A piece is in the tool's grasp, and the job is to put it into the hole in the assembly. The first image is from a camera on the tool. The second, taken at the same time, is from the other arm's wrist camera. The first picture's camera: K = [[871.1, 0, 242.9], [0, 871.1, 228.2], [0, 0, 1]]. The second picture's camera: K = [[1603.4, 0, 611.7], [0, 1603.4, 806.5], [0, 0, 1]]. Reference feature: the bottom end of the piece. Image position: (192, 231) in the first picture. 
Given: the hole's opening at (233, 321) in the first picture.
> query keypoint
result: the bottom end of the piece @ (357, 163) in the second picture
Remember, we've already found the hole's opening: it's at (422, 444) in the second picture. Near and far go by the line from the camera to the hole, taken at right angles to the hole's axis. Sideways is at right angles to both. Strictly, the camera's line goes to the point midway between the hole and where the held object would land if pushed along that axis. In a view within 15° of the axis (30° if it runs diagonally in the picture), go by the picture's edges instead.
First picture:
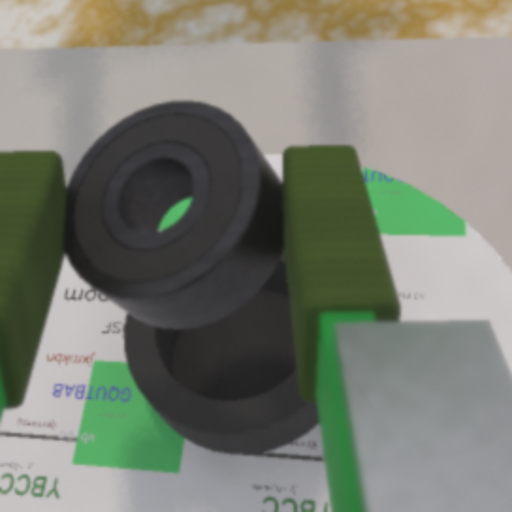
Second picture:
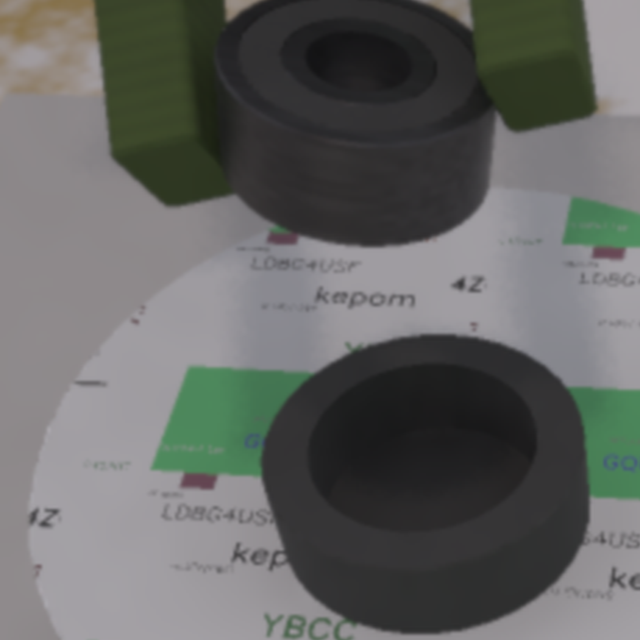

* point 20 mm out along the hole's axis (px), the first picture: (212, 277)
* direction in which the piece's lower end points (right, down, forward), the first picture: [0.36, 0.41, 0.84]
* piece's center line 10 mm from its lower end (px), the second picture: (358, 83)
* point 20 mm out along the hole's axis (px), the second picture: (399, 331)
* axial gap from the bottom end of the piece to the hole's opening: 42.5 mm
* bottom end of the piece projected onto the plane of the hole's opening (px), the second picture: (411, 428)
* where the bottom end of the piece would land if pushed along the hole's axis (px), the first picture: (242, 336)
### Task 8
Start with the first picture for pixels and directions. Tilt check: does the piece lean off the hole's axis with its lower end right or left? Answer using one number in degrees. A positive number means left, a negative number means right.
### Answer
-11
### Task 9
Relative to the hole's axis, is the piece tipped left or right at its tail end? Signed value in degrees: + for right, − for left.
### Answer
-11
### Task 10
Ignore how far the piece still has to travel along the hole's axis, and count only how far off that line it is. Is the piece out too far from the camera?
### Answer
No
